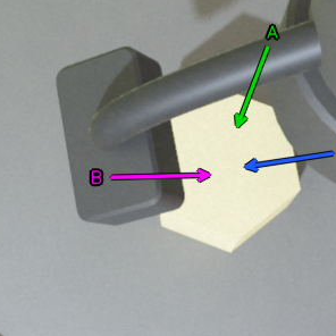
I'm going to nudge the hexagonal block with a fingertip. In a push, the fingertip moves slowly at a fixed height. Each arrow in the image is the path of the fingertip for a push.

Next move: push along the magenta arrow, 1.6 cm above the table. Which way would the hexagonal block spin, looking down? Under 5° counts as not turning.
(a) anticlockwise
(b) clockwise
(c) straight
c
